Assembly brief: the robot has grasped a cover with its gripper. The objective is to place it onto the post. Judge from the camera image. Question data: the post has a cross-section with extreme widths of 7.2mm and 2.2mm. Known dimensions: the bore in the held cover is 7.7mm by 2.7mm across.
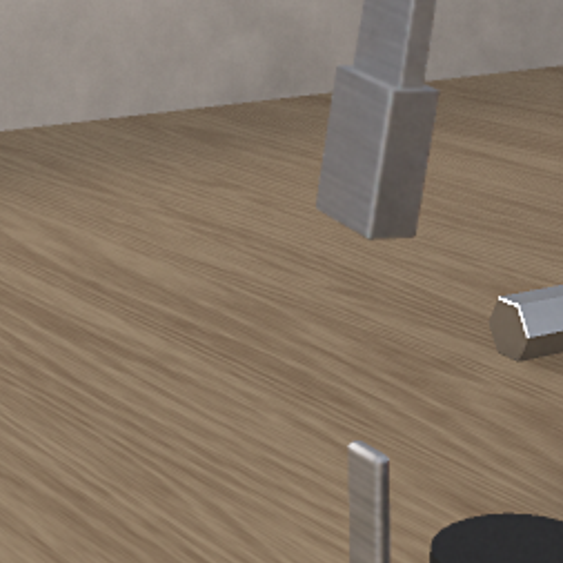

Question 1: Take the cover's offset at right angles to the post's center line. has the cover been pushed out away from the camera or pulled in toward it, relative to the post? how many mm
pushed out away from the camera, 4 mm

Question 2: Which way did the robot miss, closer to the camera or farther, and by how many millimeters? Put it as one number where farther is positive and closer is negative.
+4 mm

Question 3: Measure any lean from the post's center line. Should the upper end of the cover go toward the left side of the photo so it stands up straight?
Yes

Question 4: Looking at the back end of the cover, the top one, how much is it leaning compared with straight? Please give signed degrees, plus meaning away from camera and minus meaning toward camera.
-3°

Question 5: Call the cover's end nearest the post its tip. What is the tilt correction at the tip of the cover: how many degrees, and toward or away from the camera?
3° toward the camera
